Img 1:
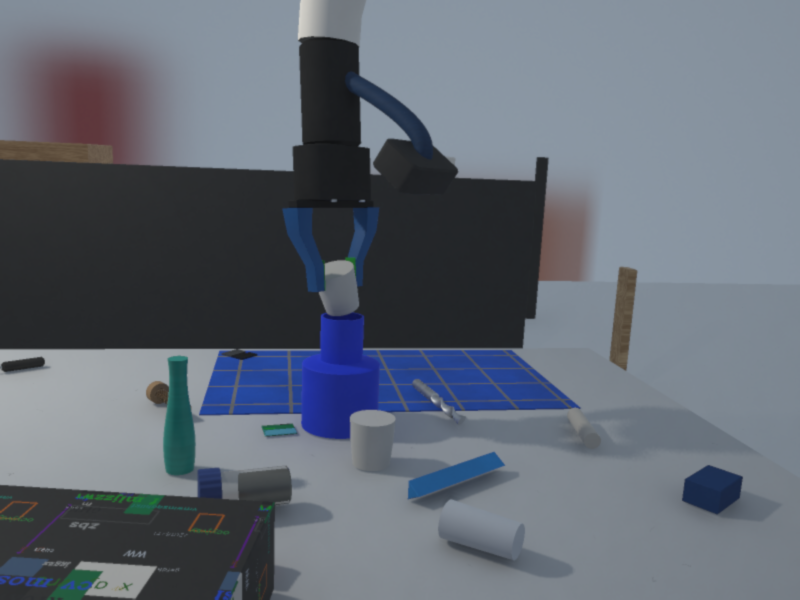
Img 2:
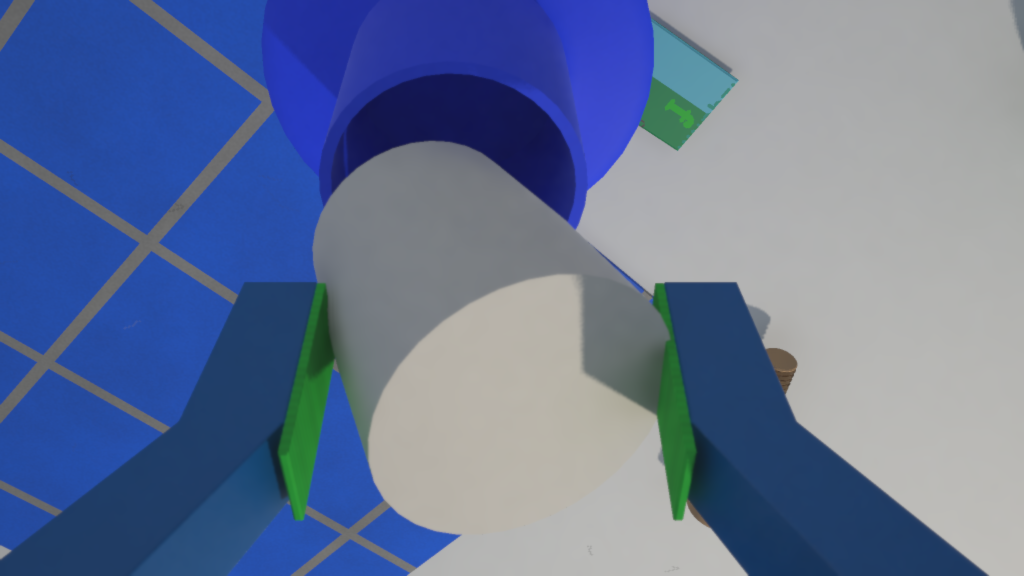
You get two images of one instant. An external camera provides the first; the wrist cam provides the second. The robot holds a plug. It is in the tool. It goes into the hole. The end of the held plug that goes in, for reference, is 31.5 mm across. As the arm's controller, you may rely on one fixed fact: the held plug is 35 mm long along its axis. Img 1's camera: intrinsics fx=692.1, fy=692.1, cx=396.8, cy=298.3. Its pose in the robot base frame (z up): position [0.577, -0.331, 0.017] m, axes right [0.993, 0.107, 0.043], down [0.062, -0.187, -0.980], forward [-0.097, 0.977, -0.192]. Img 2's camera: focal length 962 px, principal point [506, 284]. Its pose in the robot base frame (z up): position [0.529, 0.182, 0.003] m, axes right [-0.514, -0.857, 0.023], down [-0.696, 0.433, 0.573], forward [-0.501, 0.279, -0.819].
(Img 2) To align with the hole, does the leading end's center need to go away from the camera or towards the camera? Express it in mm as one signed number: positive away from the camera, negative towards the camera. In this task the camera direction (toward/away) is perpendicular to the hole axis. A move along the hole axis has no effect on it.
-4
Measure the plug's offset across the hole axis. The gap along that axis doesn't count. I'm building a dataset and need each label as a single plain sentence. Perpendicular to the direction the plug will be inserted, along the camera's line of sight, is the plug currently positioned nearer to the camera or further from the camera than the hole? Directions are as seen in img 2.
It is positioned further from the camera.
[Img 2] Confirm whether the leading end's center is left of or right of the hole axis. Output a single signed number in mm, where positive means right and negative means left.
-4
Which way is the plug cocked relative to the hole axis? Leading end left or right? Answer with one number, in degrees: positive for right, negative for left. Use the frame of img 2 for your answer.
-21.0
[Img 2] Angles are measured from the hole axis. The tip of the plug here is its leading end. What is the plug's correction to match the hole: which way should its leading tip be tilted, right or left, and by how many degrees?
Right, 21.0 degrees
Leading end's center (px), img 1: [342, 307]
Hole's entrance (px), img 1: [342, 316]
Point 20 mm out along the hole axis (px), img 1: [343, 292]
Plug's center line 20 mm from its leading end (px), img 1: [337, 286]
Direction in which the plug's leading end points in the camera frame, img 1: [0.18, 0.87, 0.46]
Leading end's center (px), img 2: [419, 239]
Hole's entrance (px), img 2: [453, 188]
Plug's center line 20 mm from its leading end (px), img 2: [474, 328]
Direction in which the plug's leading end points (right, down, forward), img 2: [-0.38, -0.53, 0.76]
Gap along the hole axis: 6 mm
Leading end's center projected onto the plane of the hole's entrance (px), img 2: [421, 215]
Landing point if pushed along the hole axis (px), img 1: [342, 314]
